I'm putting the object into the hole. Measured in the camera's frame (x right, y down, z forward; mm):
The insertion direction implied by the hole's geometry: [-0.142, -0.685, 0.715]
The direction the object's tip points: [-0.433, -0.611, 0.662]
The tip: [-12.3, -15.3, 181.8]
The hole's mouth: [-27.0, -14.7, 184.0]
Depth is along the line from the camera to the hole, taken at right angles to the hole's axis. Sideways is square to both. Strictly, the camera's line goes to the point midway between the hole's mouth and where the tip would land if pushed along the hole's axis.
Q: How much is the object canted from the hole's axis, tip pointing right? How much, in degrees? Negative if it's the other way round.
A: -18

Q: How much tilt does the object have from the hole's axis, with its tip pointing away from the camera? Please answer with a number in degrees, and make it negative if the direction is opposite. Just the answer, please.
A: 1

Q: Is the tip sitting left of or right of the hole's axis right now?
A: Right

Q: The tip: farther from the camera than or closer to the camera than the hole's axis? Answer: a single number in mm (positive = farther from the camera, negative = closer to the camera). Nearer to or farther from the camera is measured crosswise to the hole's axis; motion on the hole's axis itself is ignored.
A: -1.8
